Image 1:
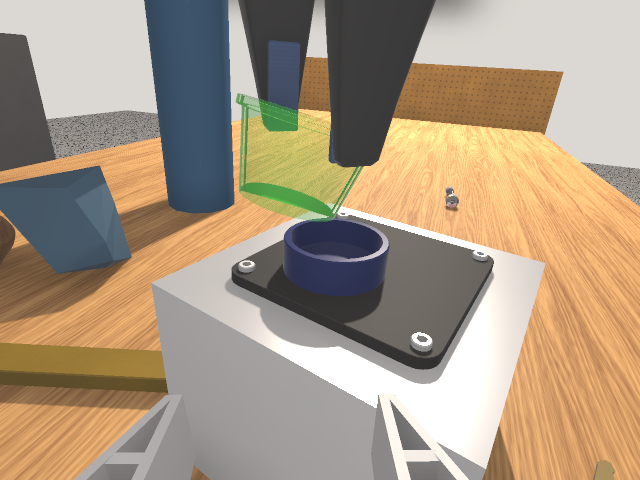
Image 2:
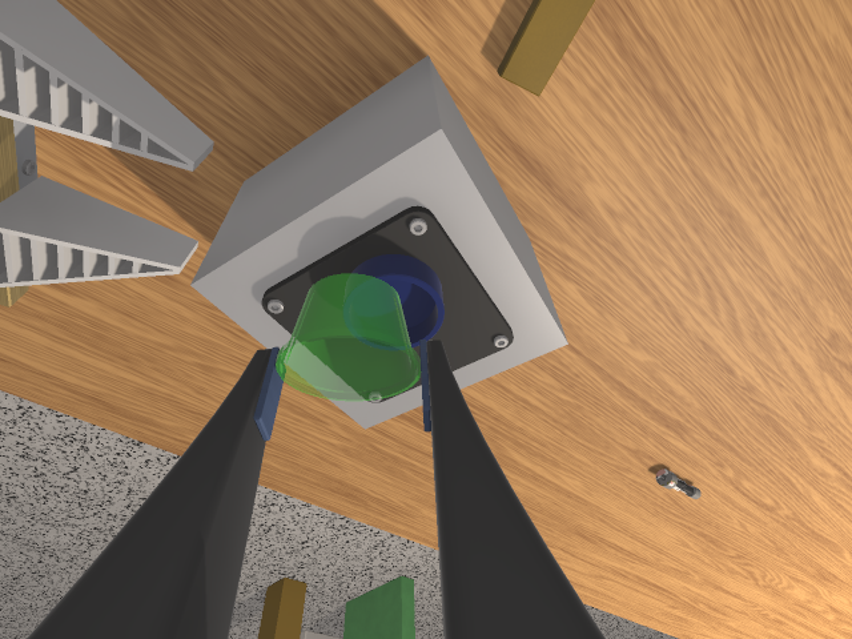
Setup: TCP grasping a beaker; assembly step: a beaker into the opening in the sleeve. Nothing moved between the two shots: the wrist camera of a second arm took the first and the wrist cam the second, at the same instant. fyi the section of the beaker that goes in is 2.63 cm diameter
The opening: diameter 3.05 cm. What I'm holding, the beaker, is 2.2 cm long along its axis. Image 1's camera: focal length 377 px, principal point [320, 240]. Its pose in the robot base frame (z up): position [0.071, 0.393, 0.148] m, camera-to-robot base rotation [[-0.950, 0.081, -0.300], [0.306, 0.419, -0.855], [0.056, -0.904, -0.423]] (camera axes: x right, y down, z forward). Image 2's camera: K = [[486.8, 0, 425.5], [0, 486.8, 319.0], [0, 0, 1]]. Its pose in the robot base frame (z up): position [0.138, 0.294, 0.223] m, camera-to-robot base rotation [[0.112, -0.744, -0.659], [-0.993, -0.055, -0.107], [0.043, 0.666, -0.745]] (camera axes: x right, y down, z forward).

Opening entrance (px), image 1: [336, 237]
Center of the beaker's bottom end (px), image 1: [287, 201]
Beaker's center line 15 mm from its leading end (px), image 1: [303, 146]
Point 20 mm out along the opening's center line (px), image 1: [341, 178]
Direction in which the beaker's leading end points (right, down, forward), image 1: [-0.30, 0.90, 0.31]
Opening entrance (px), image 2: [393, 315]
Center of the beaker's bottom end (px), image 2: [354, 301]
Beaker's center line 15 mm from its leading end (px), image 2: [351, 347]
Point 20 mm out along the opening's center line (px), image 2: [393, 357]
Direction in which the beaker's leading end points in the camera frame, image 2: [-0.03, -0.84, 0.54]
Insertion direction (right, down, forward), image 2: [-0.04, -0.67, 0.74]
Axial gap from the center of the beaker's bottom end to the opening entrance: 17.9 mm
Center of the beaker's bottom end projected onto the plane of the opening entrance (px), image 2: [357, 265]
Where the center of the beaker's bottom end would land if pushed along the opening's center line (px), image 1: [286, 260]

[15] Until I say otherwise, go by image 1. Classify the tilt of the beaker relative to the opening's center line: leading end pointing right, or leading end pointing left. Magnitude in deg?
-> Left, 14°

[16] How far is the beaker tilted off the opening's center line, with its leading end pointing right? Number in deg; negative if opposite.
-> -14

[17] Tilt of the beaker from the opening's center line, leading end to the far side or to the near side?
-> Near side

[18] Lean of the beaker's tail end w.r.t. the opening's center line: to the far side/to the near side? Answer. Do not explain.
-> Far side

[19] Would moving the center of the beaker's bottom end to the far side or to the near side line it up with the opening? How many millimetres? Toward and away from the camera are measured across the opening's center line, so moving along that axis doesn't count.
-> Far side, 18.3 mm

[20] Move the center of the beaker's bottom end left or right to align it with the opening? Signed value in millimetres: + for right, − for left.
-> 15.0

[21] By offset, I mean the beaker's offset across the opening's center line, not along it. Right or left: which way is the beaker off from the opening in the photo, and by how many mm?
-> Left, 15.0 mm
